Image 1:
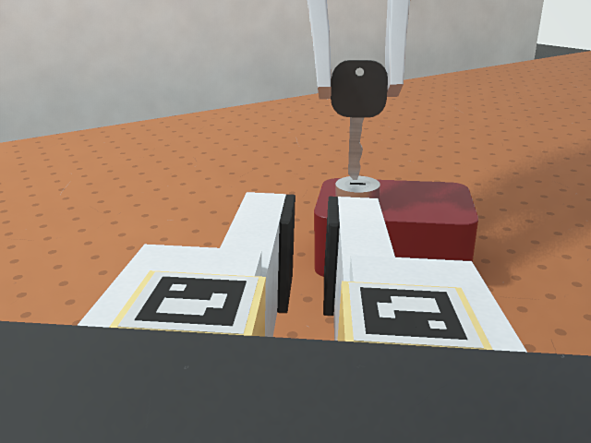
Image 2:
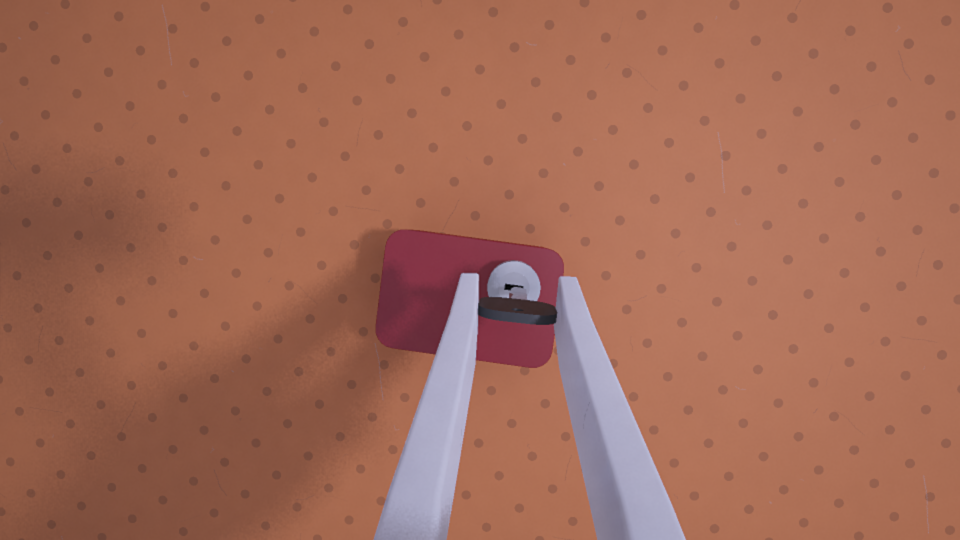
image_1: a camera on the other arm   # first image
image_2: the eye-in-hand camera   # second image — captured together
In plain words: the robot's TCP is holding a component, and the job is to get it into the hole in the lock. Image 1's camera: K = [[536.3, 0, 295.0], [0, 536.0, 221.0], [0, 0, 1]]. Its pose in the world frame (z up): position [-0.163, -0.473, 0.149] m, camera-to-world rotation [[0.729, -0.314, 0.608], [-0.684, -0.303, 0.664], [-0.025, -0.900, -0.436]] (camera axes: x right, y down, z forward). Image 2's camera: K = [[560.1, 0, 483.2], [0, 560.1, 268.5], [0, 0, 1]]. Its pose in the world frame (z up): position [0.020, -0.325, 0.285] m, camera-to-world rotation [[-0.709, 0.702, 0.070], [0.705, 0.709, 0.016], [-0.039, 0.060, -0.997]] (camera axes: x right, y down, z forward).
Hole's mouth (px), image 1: (357, 183)
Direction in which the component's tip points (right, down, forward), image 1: [0.00, 0.92, 0.38]
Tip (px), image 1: (355, 179)
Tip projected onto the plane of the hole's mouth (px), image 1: (355, 183)
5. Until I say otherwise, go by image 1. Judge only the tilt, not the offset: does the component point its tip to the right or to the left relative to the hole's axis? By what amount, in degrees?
1° left
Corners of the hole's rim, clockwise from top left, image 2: (504, 283), (523, 286), (522, 292), (504, 289)
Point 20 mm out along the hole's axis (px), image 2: (514, 292)
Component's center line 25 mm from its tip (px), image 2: (517, 299)
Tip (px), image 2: (517, 289)
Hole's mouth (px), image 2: (513, 287)
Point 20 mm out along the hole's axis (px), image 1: (358, 146)
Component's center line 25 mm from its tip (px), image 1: (357, 130)
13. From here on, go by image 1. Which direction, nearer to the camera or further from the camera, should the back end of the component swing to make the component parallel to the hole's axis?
Nearer
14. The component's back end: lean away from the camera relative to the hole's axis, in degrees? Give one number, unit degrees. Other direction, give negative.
3
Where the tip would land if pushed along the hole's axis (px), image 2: (516, 289)
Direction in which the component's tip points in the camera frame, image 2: [0.06, -0.12, 0.99]
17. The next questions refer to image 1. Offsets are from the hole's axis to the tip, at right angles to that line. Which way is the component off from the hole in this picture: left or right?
left
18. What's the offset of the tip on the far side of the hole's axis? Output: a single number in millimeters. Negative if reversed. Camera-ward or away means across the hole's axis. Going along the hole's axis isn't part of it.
0.5
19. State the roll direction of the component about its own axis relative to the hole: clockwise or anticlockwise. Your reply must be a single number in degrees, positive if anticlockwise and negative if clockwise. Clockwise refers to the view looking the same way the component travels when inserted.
2
